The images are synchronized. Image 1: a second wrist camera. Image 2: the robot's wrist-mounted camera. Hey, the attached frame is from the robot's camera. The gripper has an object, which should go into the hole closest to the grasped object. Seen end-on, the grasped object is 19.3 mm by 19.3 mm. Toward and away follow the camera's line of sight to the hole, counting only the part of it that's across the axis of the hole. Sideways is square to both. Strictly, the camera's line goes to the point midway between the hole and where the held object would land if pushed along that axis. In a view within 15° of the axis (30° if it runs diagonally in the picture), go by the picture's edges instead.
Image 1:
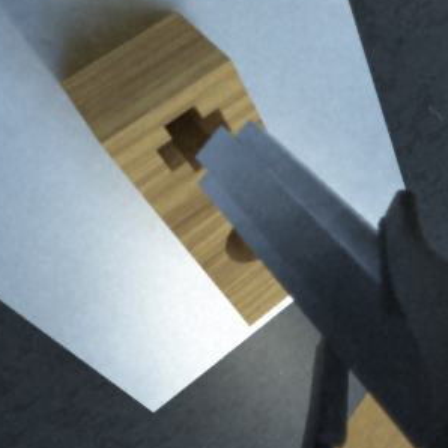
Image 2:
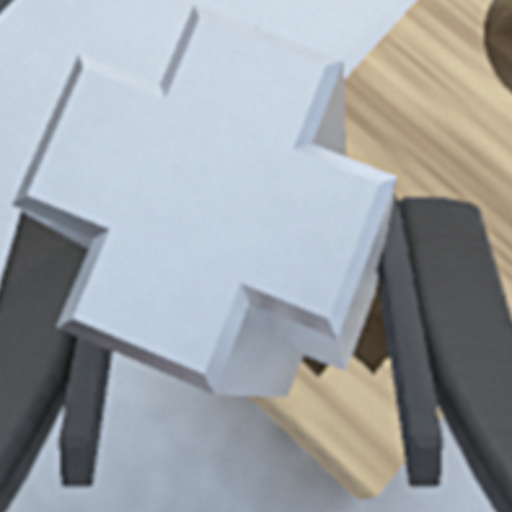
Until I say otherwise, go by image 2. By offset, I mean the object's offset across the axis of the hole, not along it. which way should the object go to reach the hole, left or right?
right
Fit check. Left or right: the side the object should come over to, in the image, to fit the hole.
Right
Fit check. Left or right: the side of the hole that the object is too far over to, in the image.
Left
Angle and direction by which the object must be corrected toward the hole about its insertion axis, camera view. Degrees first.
20° clockwise
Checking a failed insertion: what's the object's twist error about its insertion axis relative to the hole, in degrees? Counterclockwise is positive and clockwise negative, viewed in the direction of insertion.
20°
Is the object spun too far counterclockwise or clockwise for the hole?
Counterclockwise
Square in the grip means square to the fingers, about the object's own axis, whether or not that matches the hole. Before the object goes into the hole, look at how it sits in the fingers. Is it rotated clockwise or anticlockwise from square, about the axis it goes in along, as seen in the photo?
It's rotated clockwise from square.
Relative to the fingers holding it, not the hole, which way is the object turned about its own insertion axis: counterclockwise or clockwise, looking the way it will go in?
Clockwise
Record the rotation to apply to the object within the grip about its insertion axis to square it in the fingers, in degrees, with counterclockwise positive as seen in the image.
+22°
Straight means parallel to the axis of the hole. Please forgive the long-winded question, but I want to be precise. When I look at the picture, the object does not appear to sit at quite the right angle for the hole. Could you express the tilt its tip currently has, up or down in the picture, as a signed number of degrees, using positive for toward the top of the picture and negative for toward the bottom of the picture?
+4°
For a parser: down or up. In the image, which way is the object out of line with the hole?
down
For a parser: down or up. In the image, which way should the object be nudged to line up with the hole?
up
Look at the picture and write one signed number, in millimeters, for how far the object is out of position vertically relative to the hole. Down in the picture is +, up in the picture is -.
+4.0 mm
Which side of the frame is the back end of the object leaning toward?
Left
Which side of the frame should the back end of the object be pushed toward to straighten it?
Right
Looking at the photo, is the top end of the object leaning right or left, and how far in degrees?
Left, 4°
